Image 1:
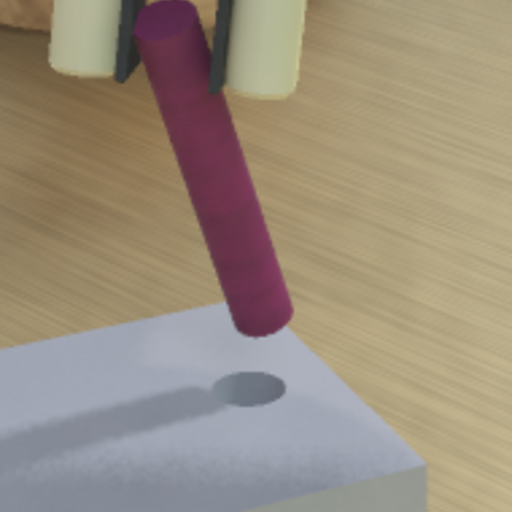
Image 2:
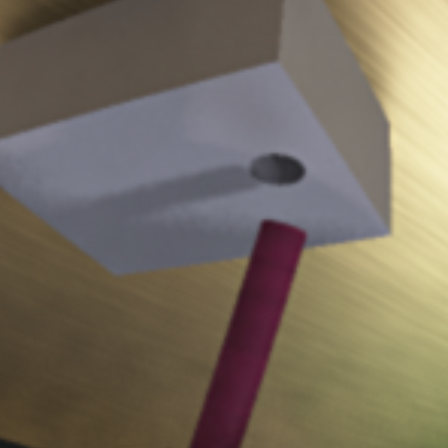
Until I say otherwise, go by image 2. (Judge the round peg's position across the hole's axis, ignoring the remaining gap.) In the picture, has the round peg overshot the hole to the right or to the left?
It has overshot to the right.
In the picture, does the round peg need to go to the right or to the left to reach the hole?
It needs to go to the left.
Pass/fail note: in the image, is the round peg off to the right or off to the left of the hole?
Off to the right
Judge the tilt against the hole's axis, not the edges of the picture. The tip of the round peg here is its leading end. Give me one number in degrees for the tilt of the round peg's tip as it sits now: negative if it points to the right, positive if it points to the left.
-12°
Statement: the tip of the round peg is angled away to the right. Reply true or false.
true
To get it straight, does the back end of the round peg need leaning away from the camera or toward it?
Toward the camera
